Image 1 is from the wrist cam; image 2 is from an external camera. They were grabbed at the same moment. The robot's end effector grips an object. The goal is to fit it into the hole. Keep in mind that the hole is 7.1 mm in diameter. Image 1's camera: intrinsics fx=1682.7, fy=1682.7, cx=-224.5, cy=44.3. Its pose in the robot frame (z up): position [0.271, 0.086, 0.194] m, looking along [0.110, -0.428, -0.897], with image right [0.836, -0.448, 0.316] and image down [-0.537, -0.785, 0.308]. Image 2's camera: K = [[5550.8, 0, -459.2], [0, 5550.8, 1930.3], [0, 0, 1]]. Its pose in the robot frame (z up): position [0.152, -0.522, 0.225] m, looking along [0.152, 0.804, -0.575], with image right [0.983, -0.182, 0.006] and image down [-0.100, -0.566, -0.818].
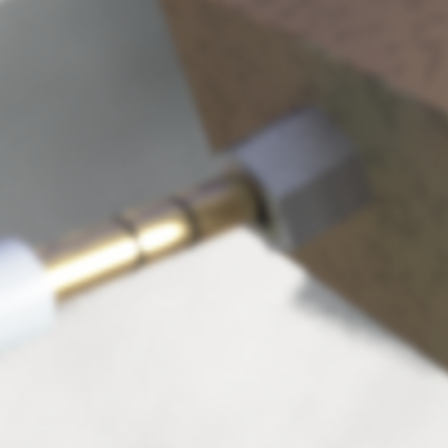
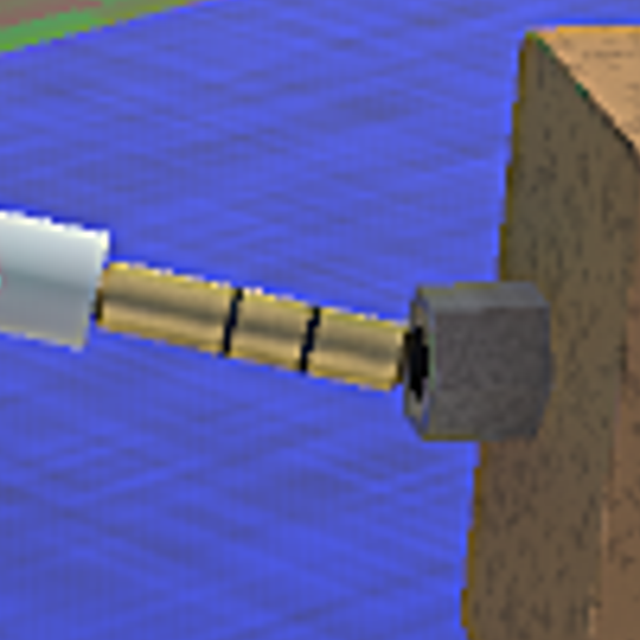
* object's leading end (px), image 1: (243, 197)
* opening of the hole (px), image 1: (252, 202)
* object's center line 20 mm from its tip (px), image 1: (100, 255)
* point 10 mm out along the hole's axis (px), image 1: (178, 246)
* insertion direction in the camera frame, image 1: [0.87, -0.48, 0.14]
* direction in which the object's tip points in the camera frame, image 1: [0.88, -0.28, 0.39]
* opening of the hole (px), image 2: (419, 363)
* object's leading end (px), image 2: (407, 360)
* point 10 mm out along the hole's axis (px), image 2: (314, 366)
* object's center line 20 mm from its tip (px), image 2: (200, 315)
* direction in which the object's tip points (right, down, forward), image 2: [0.97, 0.23, -0.04]
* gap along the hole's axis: 0.8 mm
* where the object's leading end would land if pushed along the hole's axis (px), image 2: (416, 360)
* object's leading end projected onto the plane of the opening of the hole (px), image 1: (249, 193)

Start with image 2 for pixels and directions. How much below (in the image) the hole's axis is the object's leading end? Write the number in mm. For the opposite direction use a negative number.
-0.3

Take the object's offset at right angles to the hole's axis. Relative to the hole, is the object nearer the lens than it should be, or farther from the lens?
Farther

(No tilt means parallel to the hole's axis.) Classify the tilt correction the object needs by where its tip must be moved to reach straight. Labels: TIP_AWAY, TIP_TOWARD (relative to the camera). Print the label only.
TIP_AWAY

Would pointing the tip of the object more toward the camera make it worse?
Yes

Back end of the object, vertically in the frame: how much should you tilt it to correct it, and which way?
14°, down

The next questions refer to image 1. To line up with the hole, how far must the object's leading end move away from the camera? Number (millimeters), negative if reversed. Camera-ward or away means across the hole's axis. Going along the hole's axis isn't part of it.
0.6
